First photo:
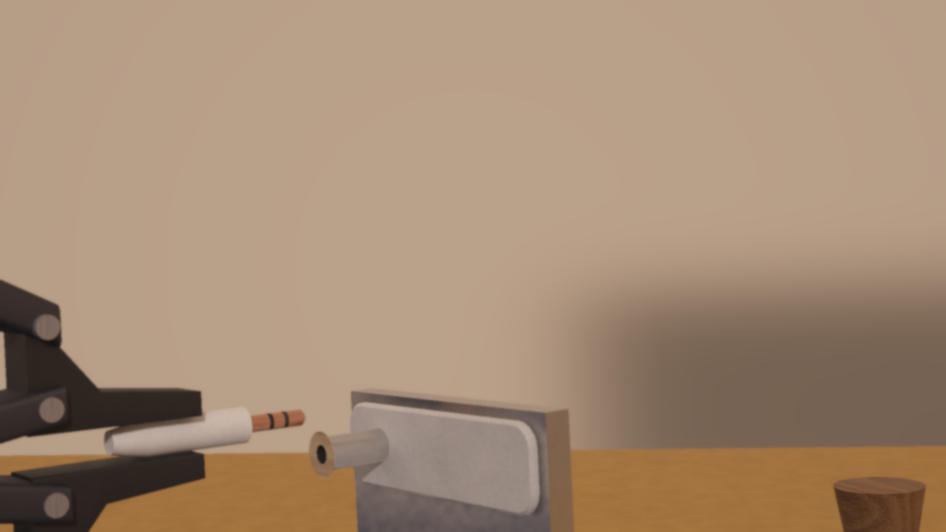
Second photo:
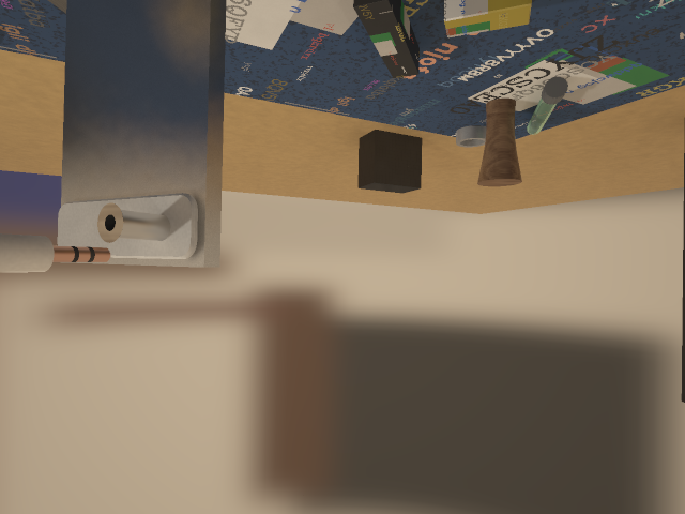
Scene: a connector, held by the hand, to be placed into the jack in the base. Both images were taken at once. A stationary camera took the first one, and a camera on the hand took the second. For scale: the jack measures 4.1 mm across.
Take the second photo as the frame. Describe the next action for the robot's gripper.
Shift the connector 7.9 mm up in the image and 3.4 mm farther from the camera. Then slide it straight in.
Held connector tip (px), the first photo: (302, 417)
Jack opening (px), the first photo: (321, 454)
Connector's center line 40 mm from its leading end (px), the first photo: (123, 440)
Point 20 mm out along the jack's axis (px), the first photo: (237, 468)
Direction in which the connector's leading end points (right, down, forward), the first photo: [0.79, -0.05, 0.61]
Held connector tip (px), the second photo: (107, 255)
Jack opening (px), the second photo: (110, 222)
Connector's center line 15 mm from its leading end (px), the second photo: (37, 253)
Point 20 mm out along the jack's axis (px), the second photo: (16, 213)
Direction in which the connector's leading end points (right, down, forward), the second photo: [0.43, 0.01, 0.90]
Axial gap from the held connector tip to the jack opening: 2.5 mm
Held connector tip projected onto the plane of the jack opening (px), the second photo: (117, 255)
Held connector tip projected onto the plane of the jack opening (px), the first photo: (312, 415)
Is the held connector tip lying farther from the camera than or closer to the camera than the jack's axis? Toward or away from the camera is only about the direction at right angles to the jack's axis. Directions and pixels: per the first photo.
Farther
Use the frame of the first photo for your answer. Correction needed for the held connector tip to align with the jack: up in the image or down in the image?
Down
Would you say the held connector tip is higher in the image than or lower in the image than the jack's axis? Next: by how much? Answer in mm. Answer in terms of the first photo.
Higher, 8.4 mm
